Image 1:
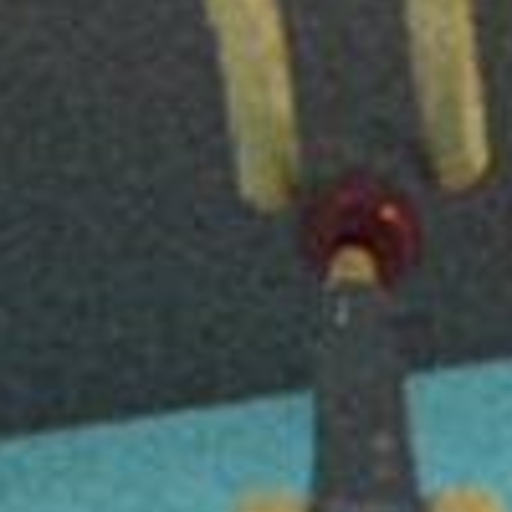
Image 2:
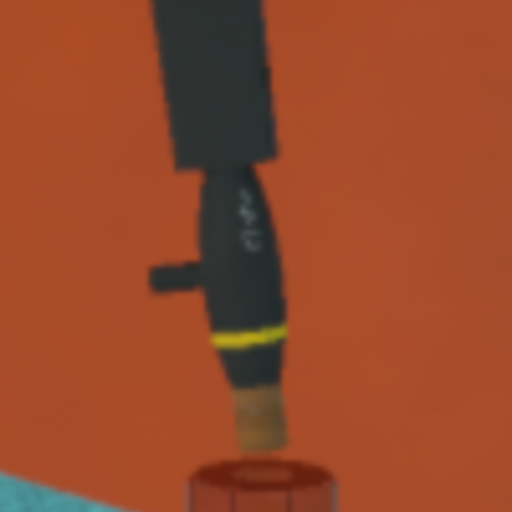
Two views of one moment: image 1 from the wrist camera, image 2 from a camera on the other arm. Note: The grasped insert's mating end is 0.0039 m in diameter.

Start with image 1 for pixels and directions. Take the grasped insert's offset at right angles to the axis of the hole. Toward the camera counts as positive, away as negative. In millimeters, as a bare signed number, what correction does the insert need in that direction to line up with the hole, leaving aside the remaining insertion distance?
1.0
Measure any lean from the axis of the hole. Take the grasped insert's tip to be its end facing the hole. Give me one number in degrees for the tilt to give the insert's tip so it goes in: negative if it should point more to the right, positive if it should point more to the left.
-8°
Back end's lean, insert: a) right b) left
a
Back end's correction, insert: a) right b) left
b
